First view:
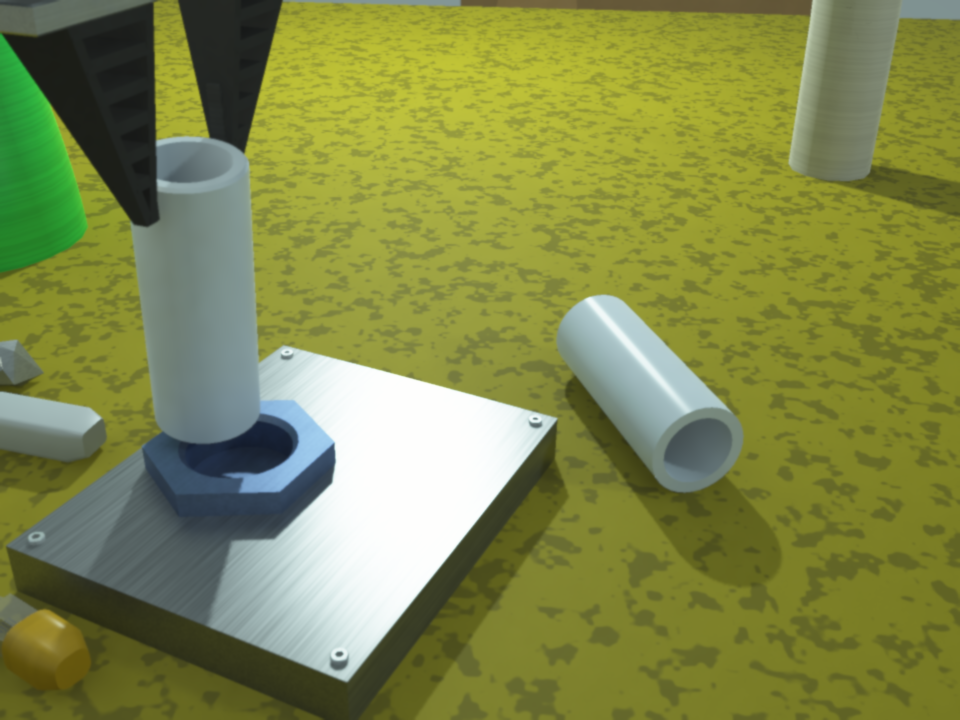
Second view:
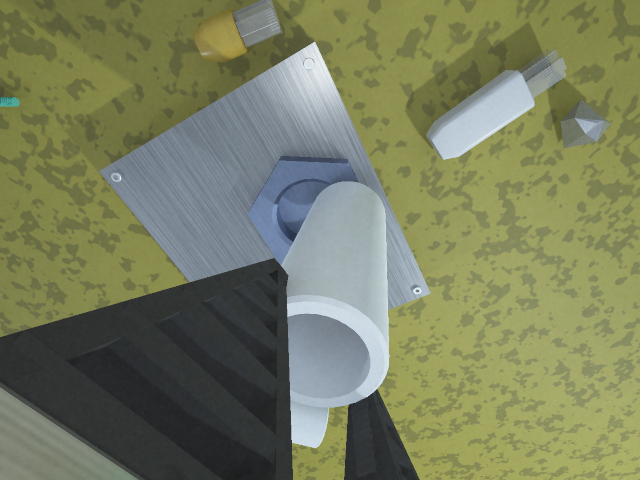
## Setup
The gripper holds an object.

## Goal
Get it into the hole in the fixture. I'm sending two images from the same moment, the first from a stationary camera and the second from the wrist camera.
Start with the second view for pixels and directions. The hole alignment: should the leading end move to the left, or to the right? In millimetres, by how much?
15.5 mm left

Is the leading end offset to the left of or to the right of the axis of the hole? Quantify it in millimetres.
15.5 mm right
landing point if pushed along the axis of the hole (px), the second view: (347,212)
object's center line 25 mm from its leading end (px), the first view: (202,342)
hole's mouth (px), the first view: (239,443)
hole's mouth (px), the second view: (311,217)
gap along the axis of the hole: 4.9 mm
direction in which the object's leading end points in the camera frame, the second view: [0.16, -0.42, 0.89]

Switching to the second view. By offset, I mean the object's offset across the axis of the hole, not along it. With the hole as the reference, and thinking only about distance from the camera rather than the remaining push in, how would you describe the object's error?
Closer to the camera than the target

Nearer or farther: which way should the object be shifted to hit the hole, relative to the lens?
Farther
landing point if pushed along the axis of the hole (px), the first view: (209,423)
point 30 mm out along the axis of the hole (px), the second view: (309,250)
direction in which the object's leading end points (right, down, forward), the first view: [-0.09, 0.80, 0.59]
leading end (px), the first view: (208,409)

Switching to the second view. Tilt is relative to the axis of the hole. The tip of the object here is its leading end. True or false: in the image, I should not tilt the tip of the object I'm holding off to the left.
False

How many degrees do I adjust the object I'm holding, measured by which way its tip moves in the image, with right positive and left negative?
-8°
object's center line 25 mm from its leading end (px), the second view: (342,242)
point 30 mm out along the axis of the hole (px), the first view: (229,354)
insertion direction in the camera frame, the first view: [-0.02, 0.87, 0.49]
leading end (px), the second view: (348,217)

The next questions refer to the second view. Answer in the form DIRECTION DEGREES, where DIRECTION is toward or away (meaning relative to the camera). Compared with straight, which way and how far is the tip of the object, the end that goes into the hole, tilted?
away 2

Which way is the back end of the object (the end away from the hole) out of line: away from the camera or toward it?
Toward it
